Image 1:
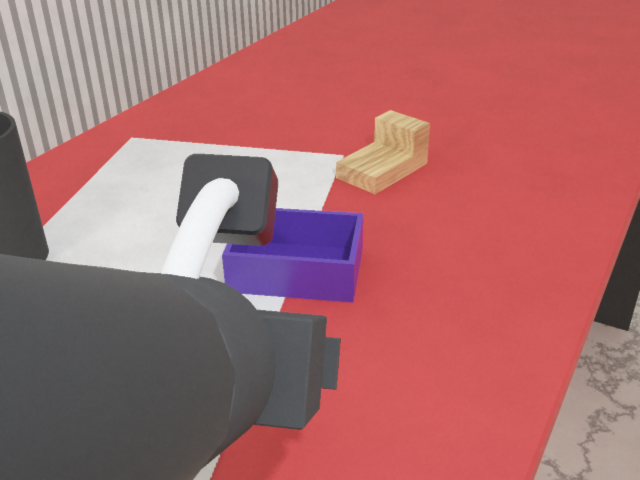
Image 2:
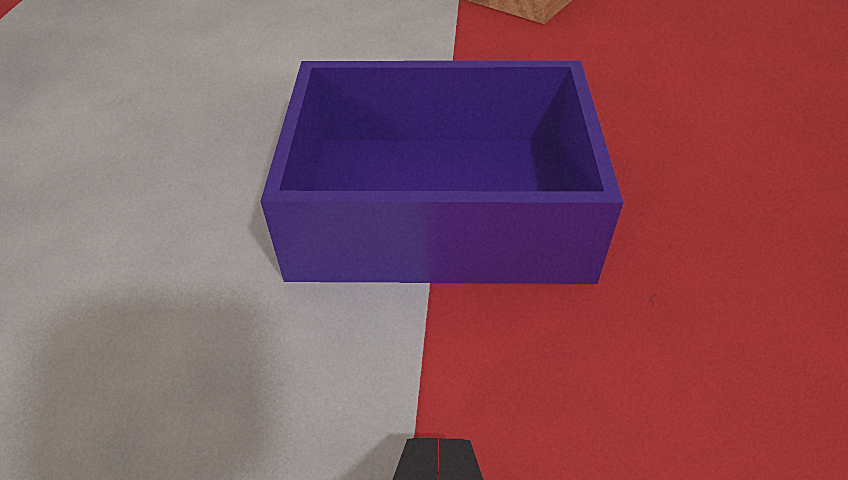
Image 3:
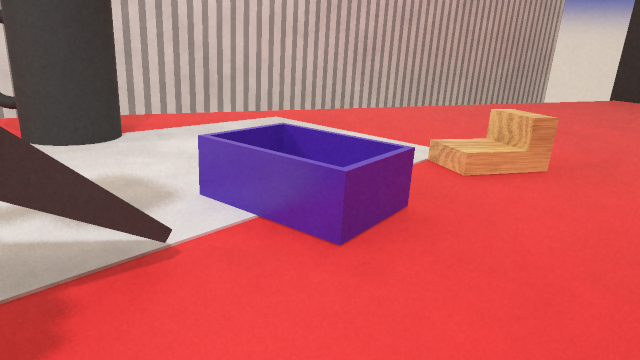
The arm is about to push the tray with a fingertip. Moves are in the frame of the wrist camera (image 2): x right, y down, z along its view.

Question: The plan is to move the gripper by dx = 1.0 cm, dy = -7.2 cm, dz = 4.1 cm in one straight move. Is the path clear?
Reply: No.
